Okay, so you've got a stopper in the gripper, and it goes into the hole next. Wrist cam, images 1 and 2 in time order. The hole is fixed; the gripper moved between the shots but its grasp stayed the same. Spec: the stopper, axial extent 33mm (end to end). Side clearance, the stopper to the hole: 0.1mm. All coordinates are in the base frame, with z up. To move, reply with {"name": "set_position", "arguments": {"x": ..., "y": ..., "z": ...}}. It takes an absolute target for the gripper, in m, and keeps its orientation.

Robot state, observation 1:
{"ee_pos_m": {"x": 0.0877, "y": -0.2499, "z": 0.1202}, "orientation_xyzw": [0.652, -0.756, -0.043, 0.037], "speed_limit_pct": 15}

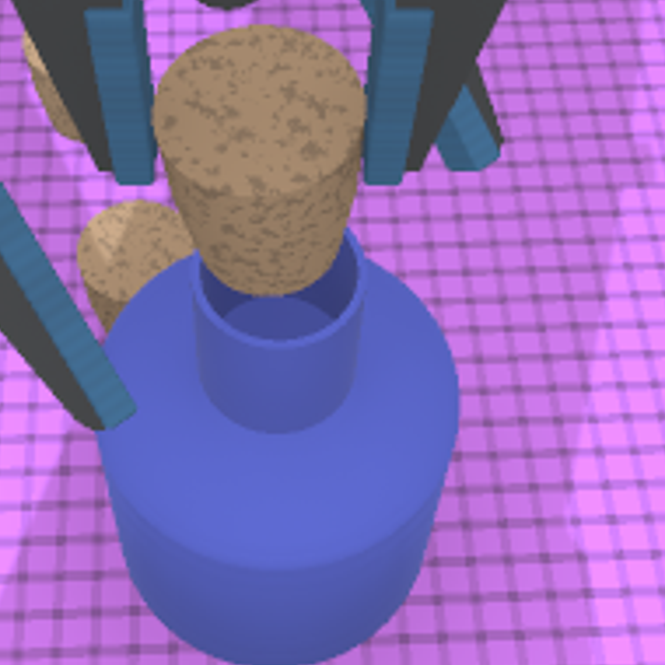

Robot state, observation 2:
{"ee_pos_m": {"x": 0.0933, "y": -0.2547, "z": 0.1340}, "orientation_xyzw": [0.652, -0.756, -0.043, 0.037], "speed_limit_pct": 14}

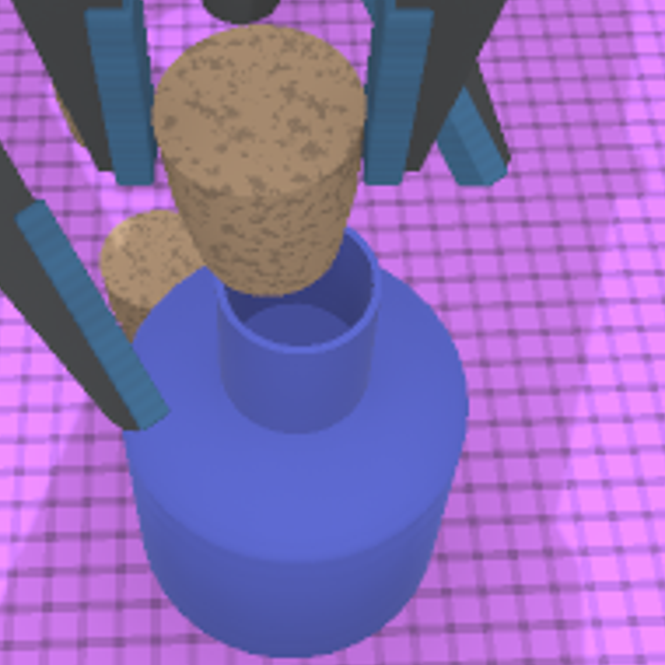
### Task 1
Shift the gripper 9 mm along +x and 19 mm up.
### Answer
{"name": "set_position", "arguments": {"x": 0.1023, "y": -0.2547, "z": 0.1530}}
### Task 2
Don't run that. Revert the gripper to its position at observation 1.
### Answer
{"name": "set_position", "arguments": {"x": 0.0877, "y": -0.2499, "z": 0.1202}}
